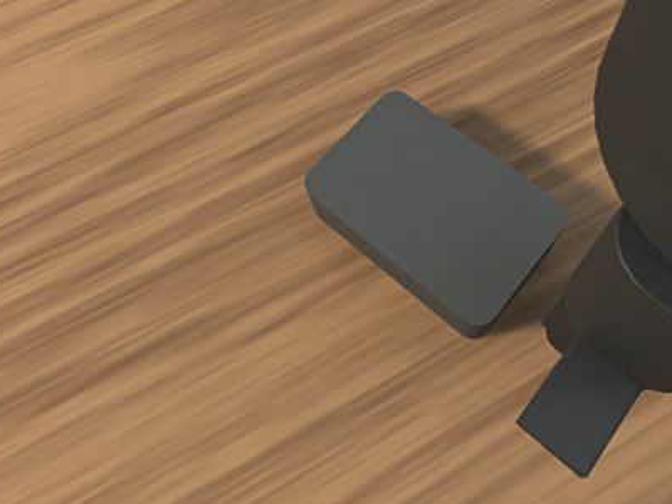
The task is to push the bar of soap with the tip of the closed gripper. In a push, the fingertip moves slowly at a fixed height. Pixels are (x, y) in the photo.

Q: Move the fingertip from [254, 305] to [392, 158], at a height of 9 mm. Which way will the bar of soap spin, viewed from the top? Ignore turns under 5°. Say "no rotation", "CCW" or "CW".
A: CW
